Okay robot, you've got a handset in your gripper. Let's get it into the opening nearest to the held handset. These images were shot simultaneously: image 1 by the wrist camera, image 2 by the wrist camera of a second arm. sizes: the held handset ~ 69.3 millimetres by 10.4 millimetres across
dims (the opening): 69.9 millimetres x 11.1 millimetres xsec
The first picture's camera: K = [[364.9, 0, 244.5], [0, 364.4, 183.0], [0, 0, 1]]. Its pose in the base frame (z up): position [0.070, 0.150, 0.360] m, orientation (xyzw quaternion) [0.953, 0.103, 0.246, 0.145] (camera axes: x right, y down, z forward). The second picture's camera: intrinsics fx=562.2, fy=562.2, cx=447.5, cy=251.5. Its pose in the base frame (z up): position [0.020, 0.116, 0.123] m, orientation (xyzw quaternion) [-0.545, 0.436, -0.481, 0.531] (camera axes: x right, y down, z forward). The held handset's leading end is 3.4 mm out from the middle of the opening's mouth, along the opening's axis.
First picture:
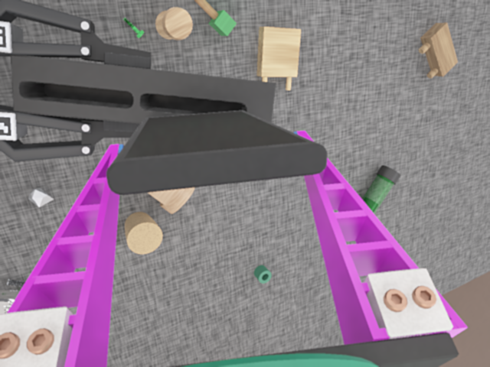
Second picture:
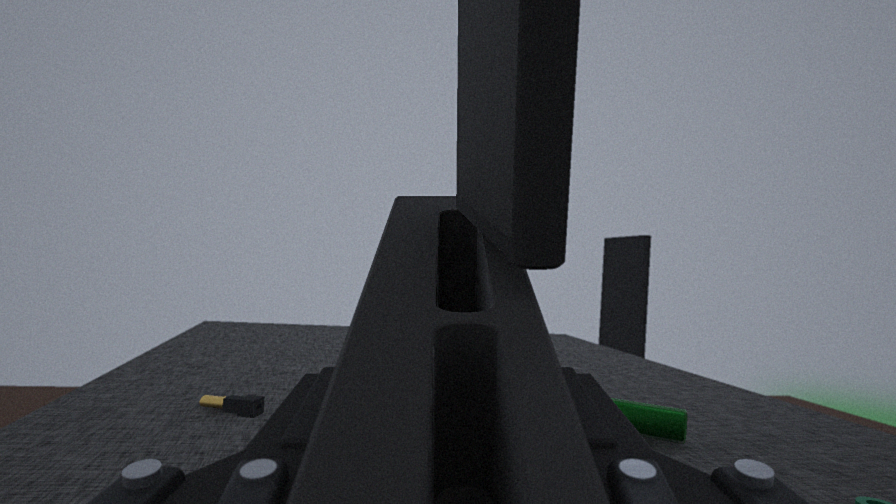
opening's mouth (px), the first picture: (194, 106)
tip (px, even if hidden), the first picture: (196, 121)
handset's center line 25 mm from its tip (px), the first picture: (198, 126)
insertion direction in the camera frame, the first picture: [-0.09, -0.26, 0.96]
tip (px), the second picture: (498, 232)
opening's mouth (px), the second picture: (460, 248)
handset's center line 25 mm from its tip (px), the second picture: (501, 128)
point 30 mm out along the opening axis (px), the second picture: (461, 122)
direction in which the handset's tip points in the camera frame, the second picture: [-0.01, 0.97, 0.25]
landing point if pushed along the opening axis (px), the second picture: (498, 245)
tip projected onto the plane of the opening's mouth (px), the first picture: (196, 121)
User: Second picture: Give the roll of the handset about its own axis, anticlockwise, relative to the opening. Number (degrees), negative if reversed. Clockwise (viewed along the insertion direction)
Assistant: +9.3
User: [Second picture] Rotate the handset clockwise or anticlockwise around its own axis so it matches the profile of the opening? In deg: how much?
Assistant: 9.3 degrees clockwise
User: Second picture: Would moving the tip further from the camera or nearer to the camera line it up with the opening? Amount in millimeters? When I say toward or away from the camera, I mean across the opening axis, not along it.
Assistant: 3 mm nearer
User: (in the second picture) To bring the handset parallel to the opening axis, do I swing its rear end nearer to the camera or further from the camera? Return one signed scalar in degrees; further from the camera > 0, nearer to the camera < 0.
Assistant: -5.6
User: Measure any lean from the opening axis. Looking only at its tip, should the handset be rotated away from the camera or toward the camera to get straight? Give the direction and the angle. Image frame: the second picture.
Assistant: Away from the camera, 5.6°
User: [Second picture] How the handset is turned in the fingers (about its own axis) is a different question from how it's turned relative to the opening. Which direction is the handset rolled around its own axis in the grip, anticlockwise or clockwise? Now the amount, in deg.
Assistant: 0.0 degrees
